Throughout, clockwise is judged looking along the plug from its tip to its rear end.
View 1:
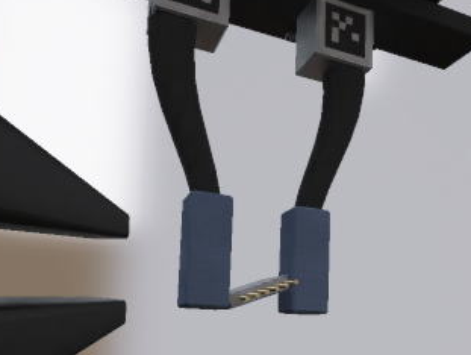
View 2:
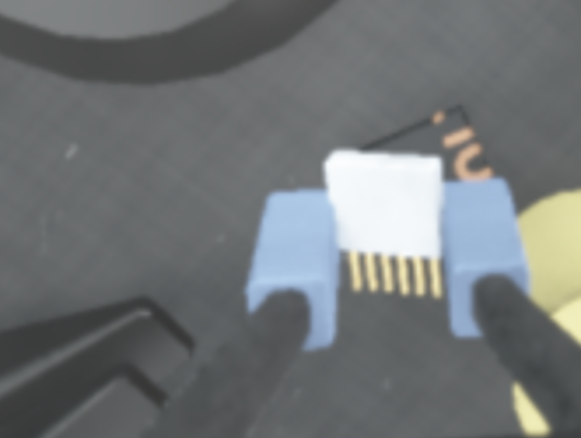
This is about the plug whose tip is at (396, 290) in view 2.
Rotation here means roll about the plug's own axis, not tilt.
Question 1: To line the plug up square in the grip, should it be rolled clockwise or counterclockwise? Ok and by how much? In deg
21° clockwise
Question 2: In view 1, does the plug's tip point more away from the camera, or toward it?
toward
